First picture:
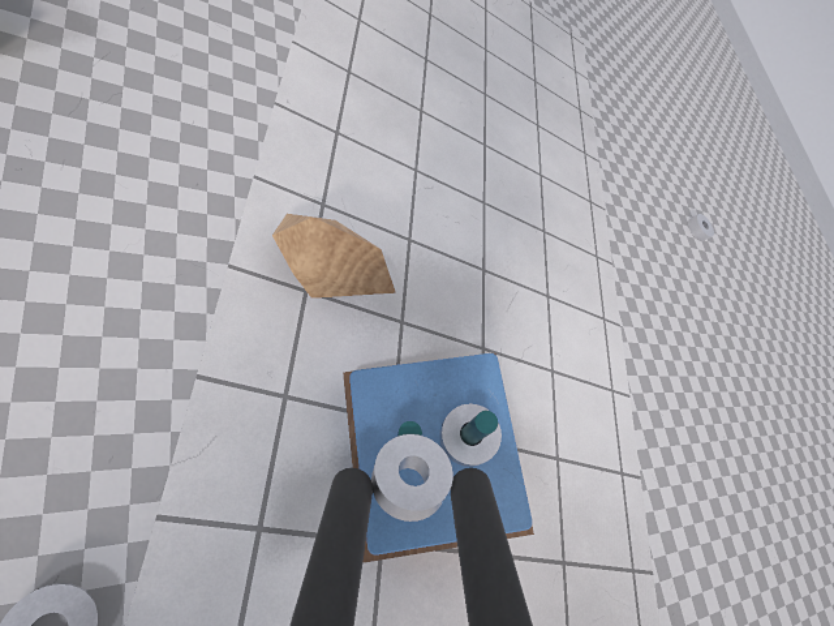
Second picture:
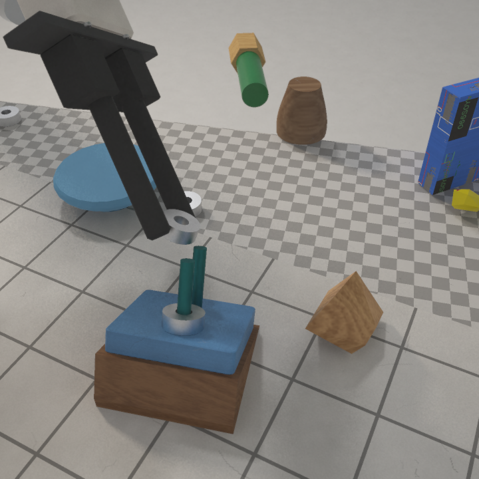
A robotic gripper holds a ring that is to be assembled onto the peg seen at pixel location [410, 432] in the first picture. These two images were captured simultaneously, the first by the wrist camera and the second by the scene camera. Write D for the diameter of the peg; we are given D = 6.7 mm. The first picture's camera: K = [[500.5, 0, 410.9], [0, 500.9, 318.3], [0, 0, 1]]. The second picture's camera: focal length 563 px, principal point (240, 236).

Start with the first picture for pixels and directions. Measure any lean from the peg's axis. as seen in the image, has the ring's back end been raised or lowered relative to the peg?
it's been raised.
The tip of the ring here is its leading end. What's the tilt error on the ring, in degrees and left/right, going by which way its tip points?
7° left
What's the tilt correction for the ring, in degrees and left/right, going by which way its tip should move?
7° right
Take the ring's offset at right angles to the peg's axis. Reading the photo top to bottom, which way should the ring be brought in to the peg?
Toward the top
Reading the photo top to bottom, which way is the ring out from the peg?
Toward the bottom
